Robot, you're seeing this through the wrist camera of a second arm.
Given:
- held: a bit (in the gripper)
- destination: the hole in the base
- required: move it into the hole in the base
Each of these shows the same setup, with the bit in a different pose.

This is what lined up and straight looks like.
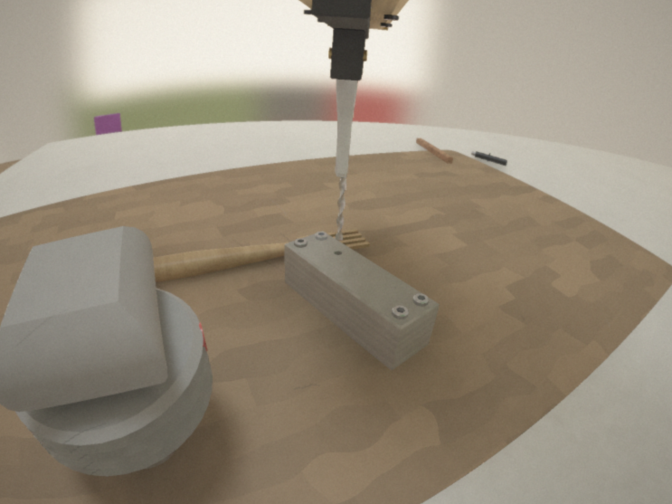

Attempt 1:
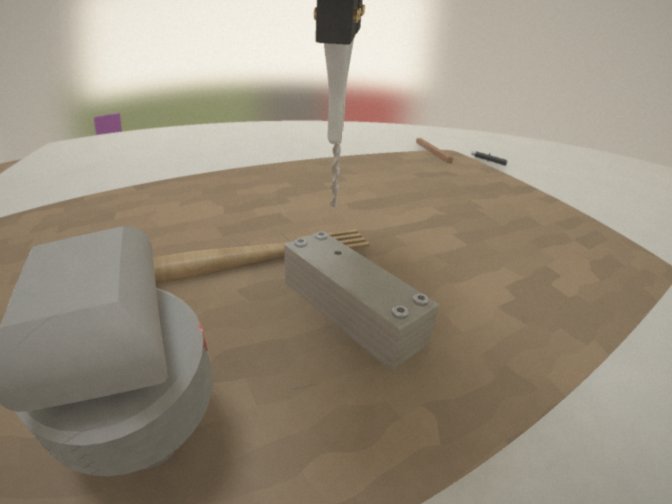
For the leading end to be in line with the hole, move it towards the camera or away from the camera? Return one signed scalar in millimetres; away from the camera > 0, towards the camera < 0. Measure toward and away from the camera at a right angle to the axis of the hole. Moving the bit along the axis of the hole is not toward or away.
0.9
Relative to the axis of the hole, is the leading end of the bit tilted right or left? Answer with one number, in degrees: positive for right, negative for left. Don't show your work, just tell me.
0
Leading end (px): x=333, y=206

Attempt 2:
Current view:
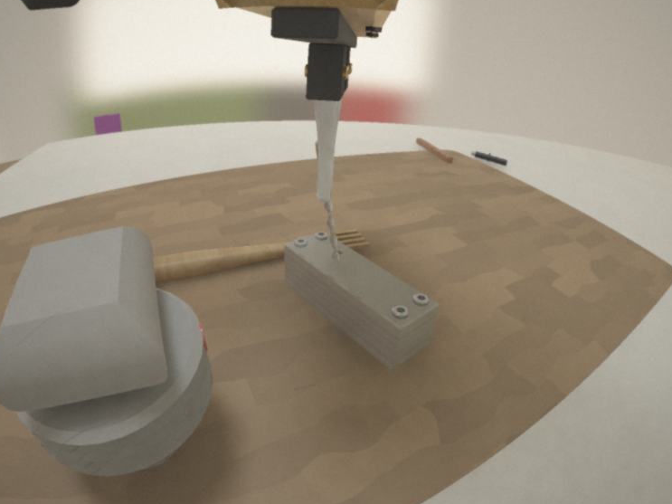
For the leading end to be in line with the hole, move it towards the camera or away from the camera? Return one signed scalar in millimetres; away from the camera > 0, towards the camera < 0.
8.2
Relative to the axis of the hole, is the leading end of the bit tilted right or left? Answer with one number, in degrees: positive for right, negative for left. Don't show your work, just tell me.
9
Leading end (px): x=335, y=258

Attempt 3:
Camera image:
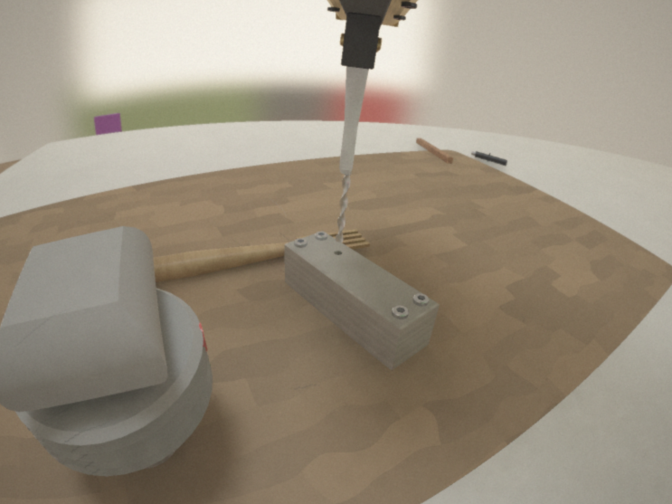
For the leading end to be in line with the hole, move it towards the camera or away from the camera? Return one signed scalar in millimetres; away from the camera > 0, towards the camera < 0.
9.2
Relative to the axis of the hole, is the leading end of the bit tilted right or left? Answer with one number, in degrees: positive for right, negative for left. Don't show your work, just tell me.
-3
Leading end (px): x=339, y=241
